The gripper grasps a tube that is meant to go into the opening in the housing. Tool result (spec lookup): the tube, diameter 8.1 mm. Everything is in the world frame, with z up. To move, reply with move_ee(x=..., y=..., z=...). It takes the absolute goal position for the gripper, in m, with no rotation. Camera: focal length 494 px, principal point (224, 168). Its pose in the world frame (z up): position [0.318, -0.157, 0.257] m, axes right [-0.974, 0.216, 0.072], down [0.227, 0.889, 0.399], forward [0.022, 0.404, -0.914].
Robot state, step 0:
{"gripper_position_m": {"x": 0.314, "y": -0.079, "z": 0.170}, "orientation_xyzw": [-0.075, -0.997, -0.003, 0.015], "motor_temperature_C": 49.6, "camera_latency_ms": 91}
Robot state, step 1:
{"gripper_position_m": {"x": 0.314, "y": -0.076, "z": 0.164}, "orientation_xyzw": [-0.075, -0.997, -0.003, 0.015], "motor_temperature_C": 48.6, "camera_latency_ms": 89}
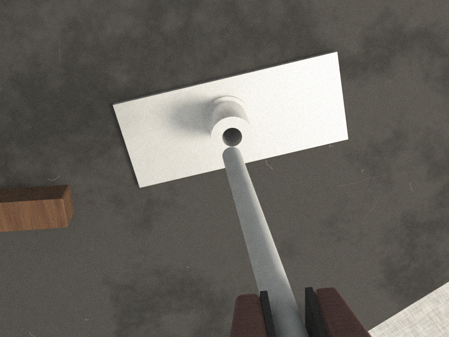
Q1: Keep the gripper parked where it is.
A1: move_ee(x=0.314, y=-0.076, z=0.164)

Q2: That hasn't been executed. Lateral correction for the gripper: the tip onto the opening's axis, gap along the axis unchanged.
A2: move_ee(x=0.312, y=-0.074, z=0.164)
